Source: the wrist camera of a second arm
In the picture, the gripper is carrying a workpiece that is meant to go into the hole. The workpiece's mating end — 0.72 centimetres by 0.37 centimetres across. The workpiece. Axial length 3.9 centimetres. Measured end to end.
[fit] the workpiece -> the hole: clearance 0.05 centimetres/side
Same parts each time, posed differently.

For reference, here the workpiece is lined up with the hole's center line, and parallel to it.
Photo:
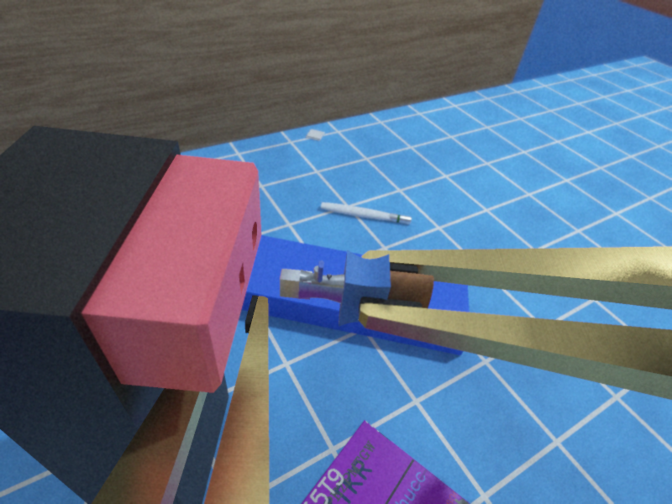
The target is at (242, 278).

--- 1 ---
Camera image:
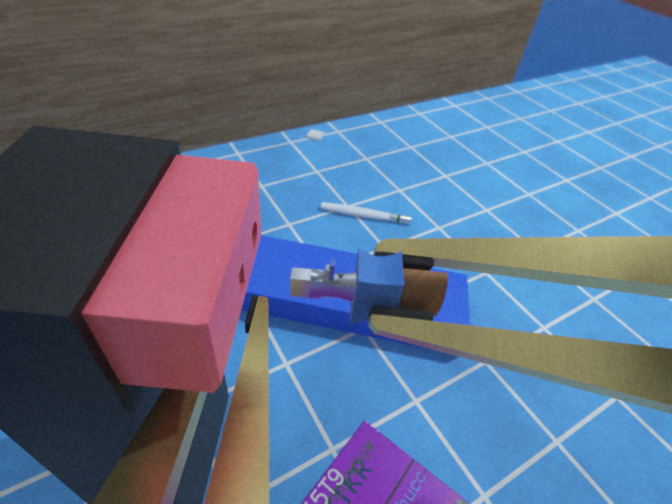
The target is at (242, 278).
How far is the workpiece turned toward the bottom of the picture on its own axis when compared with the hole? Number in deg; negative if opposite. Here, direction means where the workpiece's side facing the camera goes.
1
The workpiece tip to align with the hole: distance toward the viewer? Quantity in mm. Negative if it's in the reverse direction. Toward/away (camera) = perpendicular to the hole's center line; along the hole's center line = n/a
-2.5
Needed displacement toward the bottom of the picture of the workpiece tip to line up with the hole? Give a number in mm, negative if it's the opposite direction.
0.5
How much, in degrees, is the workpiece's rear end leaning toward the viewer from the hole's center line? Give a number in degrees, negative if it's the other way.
0

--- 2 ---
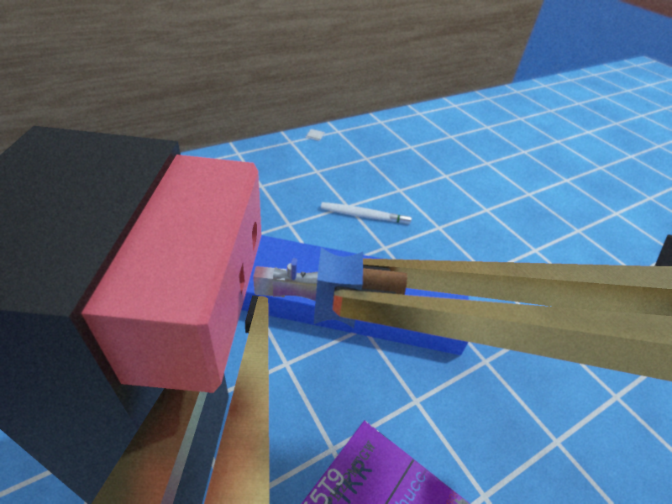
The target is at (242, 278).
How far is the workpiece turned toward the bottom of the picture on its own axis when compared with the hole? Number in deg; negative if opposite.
0
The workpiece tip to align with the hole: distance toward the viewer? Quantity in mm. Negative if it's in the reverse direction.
0.1
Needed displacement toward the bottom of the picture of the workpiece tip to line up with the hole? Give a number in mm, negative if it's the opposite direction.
-0.1
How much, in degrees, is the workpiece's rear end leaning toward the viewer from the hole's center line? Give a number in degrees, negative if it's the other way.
0

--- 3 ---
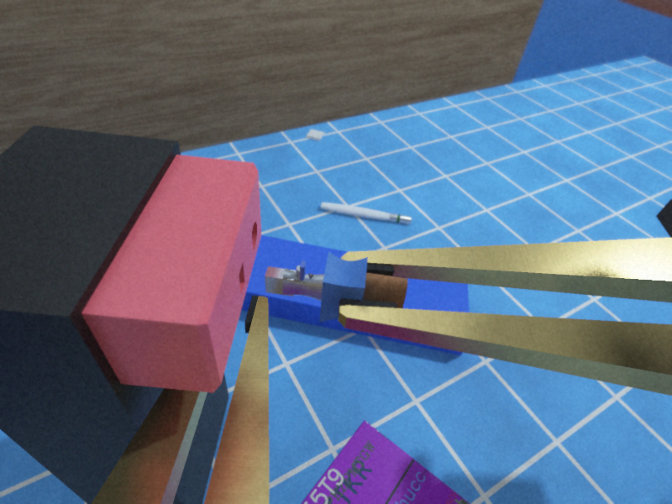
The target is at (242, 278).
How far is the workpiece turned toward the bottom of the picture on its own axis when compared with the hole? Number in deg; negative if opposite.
1
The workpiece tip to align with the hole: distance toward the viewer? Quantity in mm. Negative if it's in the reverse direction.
8.9
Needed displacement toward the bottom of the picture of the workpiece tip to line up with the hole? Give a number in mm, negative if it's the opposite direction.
0.5
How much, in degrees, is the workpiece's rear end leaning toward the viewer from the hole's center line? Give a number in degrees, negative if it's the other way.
3

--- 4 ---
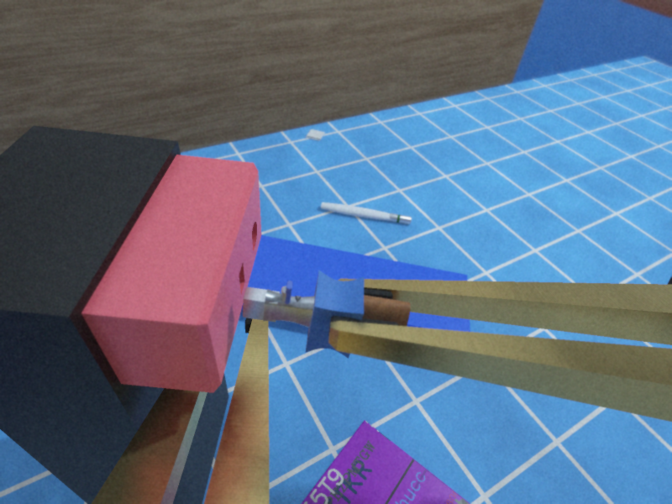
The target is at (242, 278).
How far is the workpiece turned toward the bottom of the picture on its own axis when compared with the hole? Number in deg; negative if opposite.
-2
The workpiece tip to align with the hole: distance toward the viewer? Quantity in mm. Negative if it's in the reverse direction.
-9.0
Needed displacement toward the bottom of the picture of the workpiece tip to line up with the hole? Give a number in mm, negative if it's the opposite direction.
-5.8
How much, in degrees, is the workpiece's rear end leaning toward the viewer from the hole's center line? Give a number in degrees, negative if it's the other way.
-3

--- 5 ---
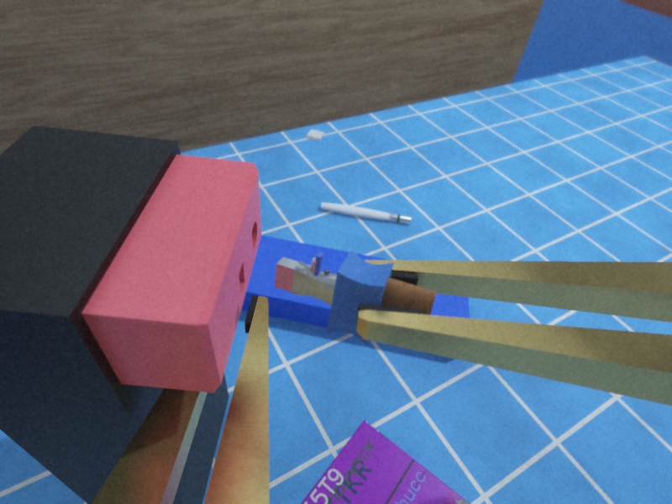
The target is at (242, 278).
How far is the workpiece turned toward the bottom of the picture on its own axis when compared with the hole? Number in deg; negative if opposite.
-14
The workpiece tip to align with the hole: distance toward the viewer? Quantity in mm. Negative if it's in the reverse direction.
-3.9
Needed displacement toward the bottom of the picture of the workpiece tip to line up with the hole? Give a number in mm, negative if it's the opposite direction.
2.8
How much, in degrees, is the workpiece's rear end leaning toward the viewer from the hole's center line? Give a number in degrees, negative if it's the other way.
12
